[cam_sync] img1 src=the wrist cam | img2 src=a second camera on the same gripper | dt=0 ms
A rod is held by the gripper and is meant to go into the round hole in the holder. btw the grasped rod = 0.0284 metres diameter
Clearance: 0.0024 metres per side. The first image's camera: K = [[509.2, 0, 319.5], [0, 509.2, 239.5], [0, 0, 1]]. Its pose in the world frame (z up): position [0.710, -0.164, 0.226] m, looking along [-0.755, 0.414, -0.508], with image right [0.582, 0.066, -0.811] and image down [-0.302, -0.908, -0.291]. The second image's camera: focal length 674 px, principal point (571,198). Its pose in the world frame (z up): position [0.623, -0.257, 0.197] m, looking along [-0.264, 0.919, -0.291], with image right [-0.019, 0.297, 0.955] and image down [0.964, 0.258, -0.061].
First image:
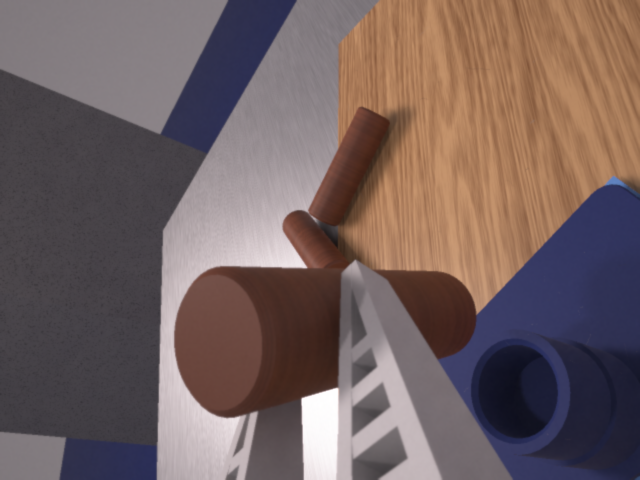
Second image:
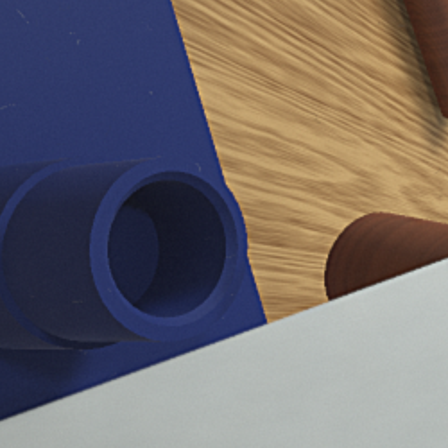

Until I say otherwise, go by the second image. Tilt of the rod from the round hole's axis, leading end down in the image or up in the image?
up
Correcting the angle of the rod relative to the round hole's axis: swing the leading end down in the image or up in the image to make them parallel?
down
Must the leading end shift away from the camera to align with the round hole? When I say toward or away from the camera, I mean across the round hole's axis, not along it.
no
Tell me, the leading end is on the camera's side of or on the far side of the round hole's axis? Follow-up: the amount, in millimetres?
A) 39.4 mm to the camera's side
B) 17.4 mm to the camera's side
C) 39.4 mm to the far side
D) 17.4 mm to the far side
D
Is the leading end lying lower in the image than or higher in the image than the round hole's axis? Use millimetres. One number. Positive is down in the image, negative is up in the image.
6.9
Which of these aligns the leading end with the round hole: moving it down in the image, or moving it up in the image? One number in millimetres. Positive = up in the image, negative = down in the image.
6.9
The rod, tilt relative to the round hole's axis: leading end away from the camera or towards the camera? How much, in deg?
away, 21 deg
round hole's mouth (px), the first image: (511,389)
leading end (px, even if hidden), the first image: (437,313)
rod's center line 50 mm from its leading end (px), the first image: (351,324)
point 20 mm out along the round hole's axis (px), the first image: (476,381)
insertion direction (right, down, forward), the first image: [0.81, 0.29, 0.51]
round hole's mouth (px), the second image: (178,247)
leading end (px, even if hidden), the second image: (372,268)
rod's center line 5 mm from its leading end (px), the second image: (385,271)
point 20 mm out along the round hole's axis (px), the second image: (246,244)
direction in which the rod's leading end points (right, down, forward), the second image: [-0.78, -0.10, 0.62]
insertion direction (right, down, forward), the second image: [-0.95, 0.06, 0.29]
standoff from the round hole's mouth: 42.2 mm
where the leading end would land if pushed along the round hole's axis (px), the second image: (234,272)
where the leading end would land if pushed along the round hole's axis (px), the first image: (514,338)
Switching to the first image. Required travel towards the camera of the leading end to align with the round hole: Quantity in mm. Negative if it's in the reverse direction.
3.3
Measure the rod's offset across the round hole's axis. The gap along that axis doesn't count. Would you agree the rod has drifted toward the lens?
No
